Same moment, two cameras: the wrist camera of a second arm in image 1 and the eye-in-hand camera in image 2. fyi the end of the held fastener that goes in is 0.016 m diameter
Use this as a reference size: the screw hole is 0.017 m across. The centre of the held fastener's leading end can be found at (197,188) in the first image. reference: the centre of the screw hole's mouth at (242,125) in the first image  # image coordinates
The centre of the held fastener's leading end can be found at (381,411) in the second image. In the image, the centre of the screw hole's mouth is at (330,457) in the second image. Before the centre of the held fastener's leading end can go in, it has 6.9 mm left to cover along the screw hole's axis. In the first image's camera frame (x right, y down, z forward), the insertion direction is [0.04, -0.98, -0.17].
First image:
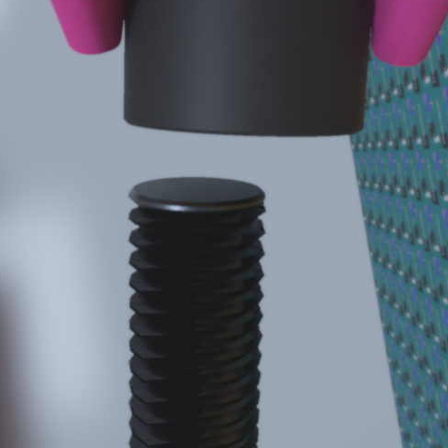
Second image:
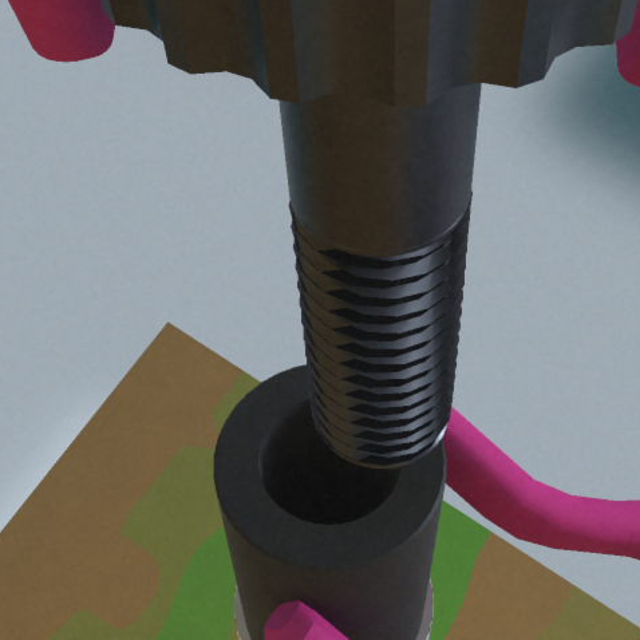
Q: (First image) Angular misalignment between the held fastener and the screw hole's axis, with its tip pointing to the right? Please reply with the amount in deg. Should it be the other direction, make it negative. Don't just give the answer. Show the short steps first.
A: Tip at (197,188)
30 mm back along its center line: (194,429)
If it were straight, that would be at (190,433)
The difference has a component of 3.7 px to the right
At about 8.24 px/mm, that's 3.7 / 8.24 = 0.4 mm
Its back end leans asin(0.4 / 30) = 1° that way, so its tip points to the left
Answer: -1
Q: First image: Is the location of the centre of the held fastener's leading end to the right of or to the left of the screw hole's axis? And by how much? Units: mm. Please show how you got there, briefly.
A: Tip at (197,188), screw hole at (242,125)
Gap along the axis ≈ 6.9 mm
Pushed straight in, it lands at (199,126)
Its miss has a component of 43.4 px to the left
Scale that way ≈ 8.76 px/mm
Offset = 43.4 / 8.76 = 5.0 mm
Answer: Left, 5.0 mm
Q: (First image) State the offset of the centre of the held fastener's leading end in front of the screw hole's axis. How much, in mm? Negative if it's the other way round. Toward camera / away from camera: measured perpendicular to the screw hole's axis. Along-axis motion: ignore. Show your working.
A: The first image: tip at (197,188), screw hole at (242,125)
The second image: tip at (381,411), screw hole at (330,457)
Let g be the gap along the axis, d the offset away from the first image's camera, and s the offset to the right in the first image
s ≈ -5.0 mm
In the first image it looks 7.2 mm out along the axis: 1.0 g - 0.07 d = 7.2
In the second image it looks 6.0 mm across the axis (right is positive): -0.82 d - 0.57 s = 6.0
Solving: g = 6.9 mm, d = -3.8 mm
Answer: +3.8
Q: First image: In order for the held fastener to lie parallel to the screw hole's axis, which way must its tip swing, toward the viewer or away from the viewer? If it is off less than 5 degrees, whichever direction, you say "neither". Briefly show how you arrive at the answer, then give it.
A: Tip at (197,188)
30 mm back along its center line: (194,429)
If it were straight, that would be at (190,433)
The difference has a component of 3.7 px away from the viewer
At about 4.34 px/mm, that's 3.7 / 4.34 = 0.9 mm
Its back end leans asin(0.9 / 30) = 2° that way, so its tip points toward the viewer
Answer: neither
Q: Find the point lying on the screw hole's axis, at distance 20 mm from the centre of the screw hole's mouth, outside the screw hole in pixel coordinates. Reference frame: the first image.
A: (236,289)
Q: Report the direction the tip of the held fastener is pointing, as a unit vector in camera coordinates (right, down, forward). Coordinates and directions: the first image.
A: [0.02, -0.98, -0.20]
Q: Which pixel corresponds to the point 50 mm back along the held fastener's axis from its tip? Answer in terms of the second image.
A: (378,62)
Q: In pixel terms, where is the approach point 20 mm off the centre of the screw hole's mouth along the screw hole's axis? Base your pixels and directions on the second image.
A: (327,362)
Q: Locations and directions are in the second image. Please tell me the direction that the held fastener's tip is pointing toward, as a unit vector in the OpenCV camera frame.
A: [0.03, 0.64, 0.77]
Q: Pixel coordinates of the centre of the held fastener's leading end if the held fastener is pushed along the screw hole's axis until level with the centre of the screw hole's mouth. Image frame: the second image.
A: (379,441)
